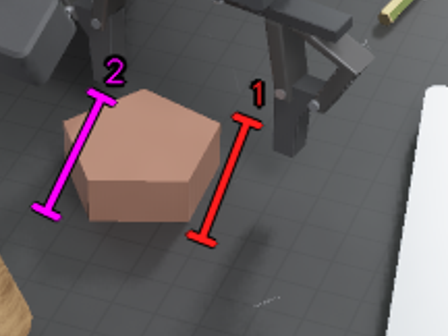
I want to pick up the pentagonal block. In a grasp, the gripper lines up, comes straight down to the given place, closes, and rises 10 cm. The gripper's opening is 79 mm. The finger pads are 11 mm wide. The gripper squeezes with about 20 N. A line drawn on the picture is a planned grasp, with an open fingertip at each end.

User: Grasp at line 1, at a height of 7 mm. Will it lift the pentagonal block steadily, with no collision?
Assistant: No
